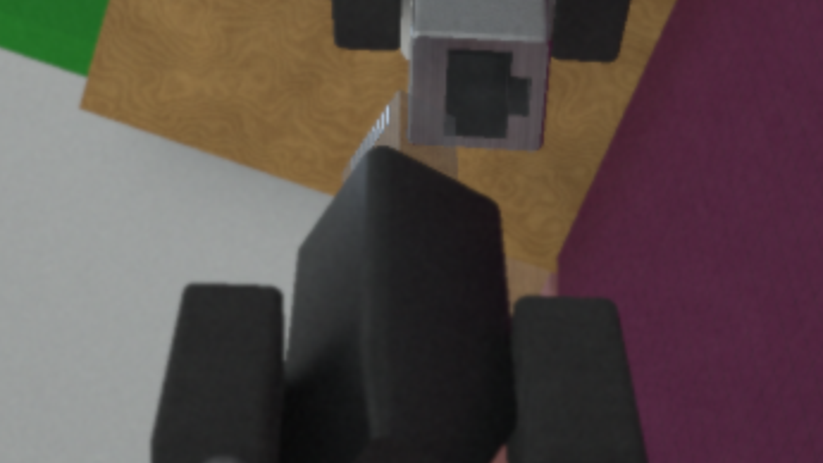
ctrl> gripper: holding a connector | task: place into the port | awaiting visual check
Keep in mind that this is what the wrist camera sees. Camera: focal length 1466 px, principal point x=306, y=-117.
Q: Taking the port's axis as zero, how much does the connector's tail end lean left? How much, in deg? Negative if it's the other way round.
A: -2
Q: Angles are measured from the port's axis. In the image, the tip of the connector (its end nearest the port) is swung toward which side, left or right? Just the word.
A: left
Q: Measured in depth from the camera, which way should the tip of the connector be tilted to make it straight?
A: Toward the camera
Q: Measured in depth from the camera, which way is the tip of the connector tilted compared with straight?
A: Away from the camera
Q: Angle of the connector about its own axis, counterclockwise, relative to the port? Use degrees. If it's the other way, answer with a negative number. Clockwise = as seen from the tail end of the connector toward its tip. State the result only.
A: -29
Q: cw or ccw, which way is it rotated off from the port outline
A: cw
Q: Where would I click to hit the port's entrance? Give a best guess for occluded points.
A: x=477, y=94
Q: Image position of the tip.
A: x=398, y=142
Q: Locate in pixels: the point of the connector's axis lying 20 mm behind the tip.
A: x=397, y=264
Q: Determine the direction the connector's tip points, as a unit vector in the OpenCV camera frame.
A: [0.06, -0.39, 0.92]
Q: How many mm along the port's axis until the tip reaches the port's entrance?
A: 9 mm
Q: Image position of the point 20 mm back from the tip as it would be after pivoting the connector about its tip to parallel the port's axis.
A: x=387, y=284
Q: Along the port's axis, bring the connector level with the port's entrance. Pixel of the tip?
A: x=402, y=90
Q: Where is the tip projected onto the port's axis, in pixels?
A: x=477, y=147
